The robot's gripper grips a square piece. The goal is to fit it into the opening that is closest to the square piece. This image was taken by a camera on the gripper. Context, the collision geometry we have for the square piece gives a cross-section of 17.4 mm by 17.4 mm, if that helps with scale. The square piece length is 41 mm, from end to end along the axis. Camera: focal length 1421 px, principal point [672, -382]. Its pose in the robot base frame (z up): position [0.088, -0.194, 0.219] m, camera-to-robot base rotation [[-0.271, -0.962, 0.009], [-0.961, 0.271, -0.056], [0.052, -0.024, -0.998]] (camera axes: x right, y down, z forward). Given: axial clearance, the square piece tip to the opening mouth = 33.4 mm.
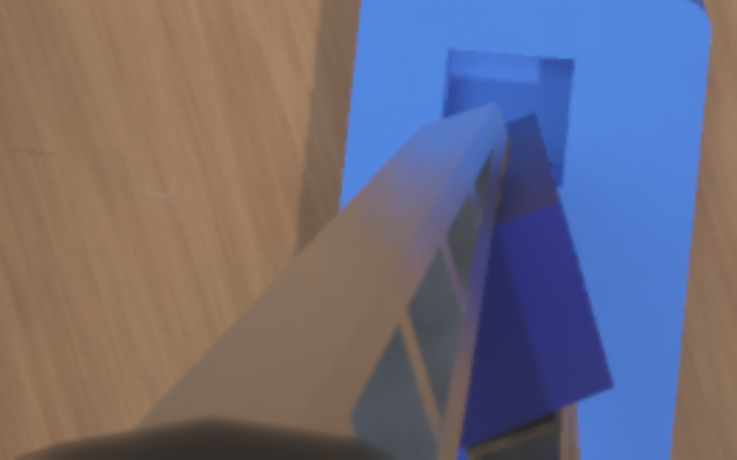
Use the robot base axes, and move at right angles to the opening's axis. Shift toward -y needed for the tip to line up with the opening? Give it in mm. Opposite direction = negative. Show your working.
Move to the right ≈ 0.0 mm, along [-0.46, -0.89, 0.00]
Move further from the camera ≈ 0.1 mm, along [-0.89, 0.46, 0.00]
y: 0.0 × -0.89 + 0.1 × 0.46 = 0.0 mm
So: 0.0
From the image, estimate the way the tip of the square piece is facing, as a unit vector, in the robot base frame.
[-0.08, 0.13, -0.99]
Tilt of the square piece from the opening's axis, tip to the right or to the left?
Left
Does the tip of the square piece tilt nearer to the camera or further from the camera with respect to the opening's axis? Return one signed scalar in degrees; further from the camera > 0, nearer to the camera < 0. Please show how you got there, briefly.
Tip at [486, 208]
30 mm back along its center line: [493, 290]
If it were straight, that would be at [462, 326]
The difference has a component of 39.5 px nearer to the camera
At about 10.26 px/mm, that's 39.5 / 10.26 = 3.8 mm
Its tail end leans asin(3.8 / 30) = 7° that way, so its tip points further from the camera
So: 7
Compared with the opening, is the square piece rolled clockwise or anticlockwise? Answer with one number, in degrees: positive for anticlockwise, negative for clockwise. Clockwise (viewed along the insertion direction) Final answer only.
23
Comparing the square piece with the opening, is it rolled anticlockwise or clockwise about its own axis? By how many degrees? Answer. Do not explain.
Anticlockwise, 23°
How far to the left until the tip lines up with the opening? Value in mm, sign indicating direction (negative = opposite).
0.0
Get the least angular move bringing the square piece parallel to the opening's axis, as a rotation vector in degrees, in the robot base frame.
[-7, -5, 0]
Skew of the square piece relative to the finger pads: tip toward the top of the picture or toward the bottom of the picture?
Down
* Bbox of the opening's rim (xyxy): [435, 49, 573, 185]
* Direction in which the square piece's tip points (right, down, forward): [-0.15, 0.13, 0.98]
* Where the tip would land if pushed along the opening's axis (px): [505, 117]
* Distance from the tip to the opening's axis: 0.1 mm
